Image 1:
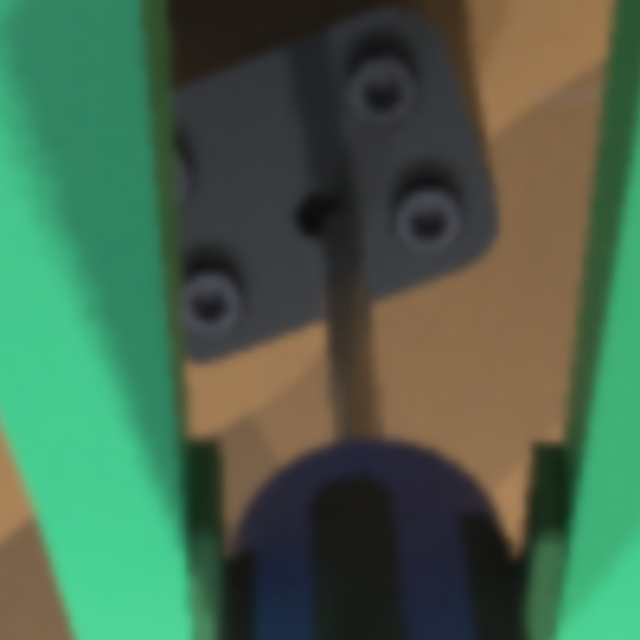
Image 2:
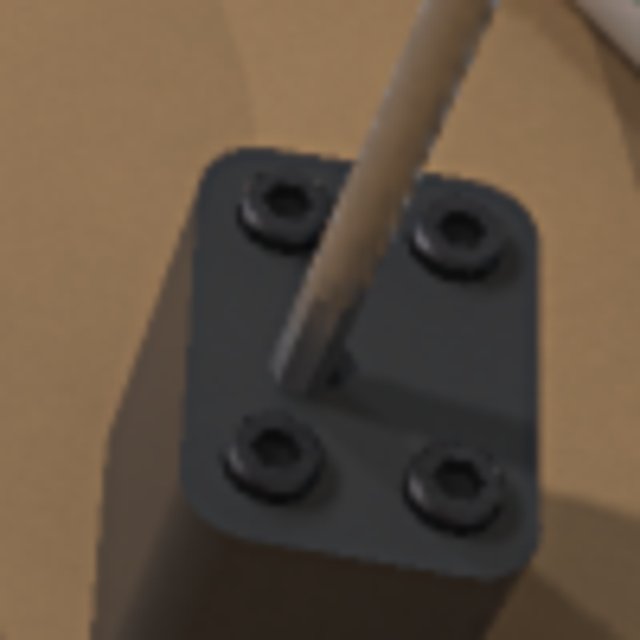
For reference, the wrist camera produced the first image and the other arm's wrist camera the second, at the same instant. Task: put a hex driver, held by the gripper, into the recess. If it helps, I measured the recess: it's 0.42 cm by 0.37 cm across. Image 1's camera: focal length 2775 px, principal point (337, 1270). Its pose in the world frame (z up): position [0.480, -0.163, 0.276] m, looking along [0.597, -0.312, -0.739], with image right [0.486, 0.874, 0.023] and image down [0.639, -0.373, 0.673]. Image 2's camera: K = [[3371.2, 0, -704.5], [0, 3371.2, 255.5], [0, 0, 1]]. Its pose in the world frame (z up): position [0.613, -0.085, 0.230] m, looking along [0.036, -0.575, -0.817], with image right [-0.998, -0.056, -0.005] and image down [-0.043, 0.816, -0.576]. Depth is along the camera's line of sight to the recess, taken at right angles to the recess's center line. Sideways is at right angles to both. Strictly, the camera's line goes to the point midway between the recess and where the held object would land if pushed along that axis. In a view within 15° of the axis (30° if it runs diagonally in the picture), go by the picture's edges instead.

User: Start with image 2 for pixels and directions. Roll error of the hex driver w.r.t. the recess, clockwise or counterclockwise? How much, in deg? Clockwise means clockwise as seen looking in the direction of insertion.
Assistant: Can't tell exactly from this view: somewhere between 37° clockwise and 4° clockwise. A closer look or another angle would help.
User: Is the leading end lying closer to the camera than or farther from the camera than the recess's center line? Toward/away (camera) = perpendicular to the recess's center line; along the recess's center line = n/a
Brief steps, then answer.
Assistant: Image 2: leading end at (298, 374), recess at (323, 361)
Image 1: leading end at (341, 229), recess at (318, 216)
Let g be the gap along the axis, d the offset away from image 2's camera, and s the offset to the right in image 2
s ≈ -1.1 mm
In image 2 it looks -1.3 mm out along the axis: 0.6 g + 0.8 d = -1.3
In image 1 it looks 1.8 mm across the axis (right is positive): -1.0 d - 0.03 s = 1.8
Solving: g = 0.2 mm, d = -1.8 mm
Answer: closer
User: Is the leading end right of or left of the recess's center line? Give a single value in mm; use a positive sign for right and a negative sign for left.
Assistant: -1.1
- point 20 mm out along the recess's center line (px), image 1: (323, 323)
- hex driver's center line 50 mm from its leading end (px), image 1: (366, 527)
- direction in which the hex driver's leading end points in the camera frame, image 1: [-0.03, -0.67, 0.74]
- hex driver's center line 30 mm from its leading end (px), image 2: (430, 72)
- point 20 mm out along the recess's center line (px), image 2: (410, 165)
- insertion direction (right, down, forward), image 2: [0.01, 0.58, 0.82]
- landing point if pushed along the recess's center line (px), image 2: (297, 375)
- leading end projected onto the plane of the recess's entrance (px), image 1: (341, 228)
